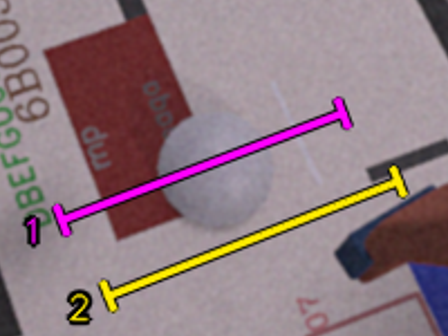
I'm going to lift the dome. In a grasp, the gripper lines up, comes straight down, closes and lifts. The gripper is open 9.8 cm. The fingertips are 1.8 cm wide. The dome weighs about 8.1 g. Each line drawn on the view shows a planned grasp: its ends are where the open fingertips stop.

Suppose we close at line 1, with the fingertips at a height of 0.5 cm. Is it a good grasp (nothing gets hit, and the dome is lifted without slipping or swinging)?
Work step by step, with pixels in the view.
Open fingertips: [61, 220] and [342, 113]
Way in: clear.
The fingers overlap it by 1.4 cm from their tips.
Width at the pads: 3.5 cm
Once gripped, the pads press on it about 20° from head-on.
Weight: about 8.1 g
Center of mass: [218, 162], 0.1 cm horizontally from the middle of where it's gripped
The pads can hold that.
Answer: Yes.
